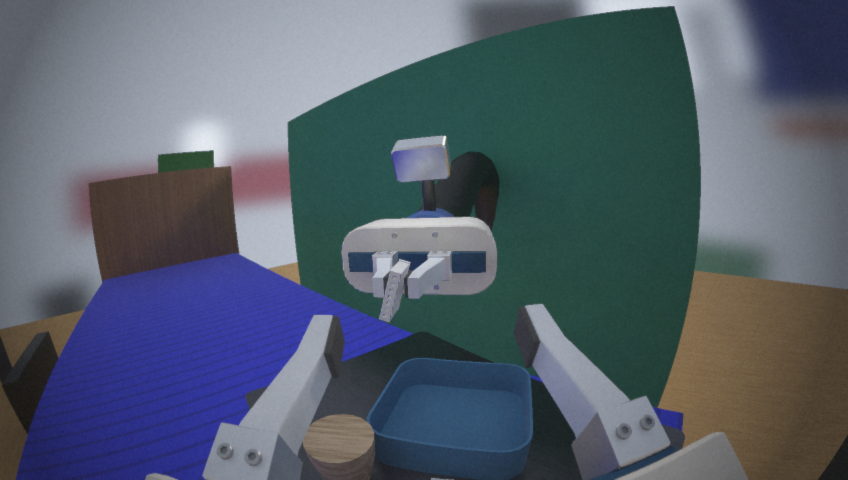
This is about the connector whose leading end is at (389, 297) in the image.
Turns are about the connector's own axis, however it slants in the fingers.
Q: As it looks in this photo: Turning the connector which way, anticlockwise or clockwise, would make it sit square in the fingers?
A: Anticlockwise
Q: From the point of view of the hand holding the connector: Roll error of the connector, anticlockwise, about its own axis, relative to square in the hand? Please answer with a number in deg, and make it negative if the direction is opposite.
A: 17
